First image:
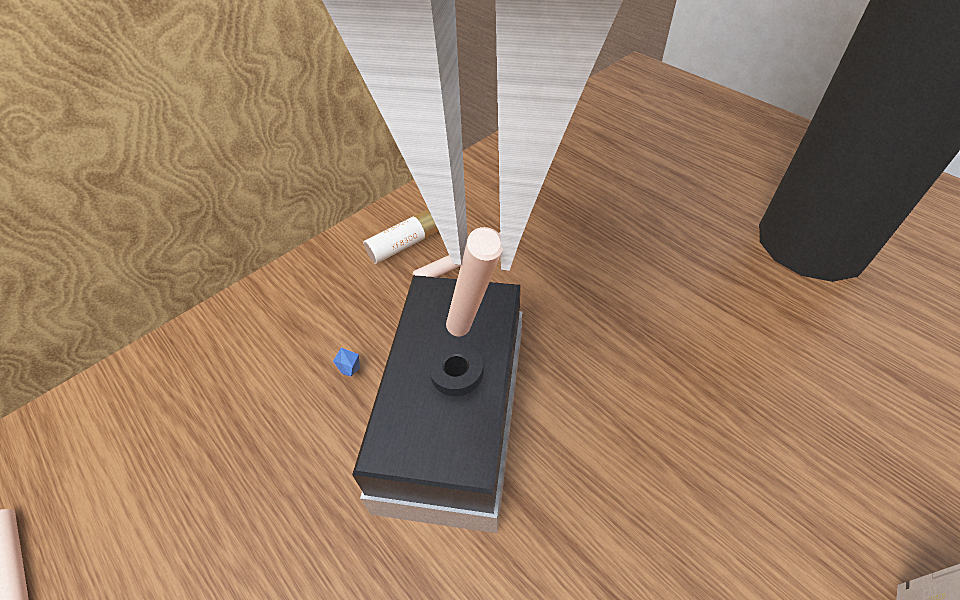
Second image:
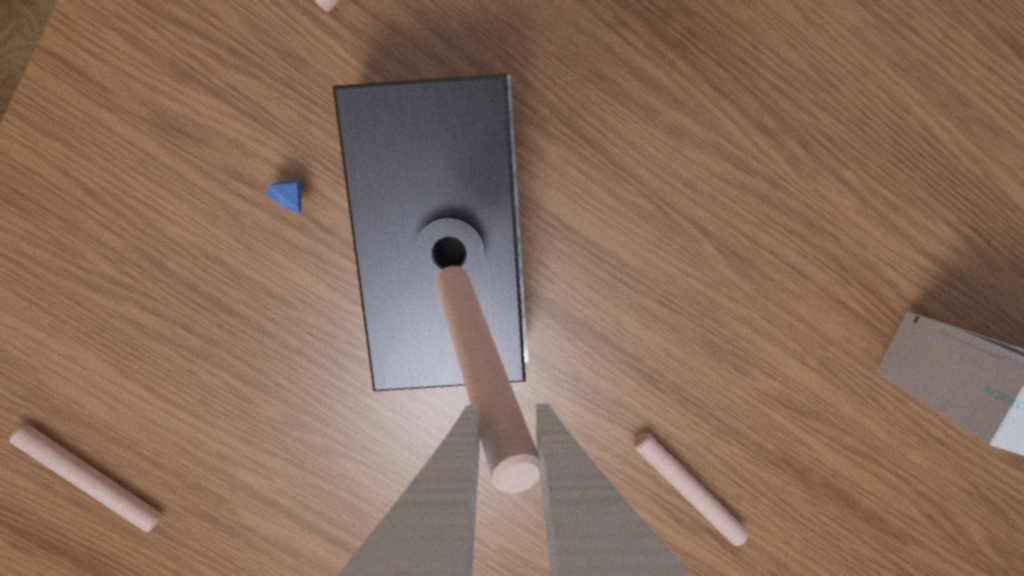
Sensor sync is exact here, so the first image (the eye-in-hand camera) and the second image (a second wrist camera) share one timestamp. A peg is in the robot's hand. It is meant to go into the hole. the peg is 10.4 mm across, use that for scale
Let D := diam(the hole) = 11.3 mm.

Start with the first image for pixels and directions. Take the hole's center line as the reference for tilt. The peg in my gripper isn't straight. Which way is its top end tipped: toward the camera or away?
Toward the camera.
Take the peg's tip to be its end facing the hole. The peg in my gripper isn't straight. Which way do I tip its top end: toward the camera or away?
Away from the camera.
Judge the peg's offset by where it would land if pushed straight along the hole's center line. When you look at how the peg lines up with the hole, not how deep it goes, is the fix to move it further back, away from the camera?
Yes
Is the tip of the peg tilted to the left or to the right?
The tip is tilted to the left.
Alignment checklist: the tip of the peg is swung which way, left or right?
left
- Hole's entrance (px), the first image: (455, 365)
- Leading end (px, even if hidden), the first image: (458, 325)
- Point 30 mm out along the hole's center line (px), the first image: (451, 328)
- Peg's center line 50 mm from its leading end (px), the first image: (472, 281)
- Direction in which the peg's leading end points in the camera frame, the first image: [-0.14, 0.34, 0.93]
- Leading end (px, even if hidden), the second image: (452, 279)
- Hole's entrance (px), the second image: (449, 254)
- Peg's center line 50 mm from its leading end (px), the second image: (486, 382)
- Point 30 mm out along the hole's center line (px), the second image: (440, 272)
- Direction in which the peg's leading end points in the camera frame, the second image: [-0.24, -0.50, 0.83]
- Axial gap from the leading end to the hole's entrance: 35 mm
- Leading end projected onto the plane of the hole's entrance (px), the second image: (459, 257)
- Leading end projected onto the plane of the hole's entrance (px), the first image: (463, 368)
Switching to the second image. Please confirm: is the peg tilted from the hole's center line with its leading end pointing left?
Yes
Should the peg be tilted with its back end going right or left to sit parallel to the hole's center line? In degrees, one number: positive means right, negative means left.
-14
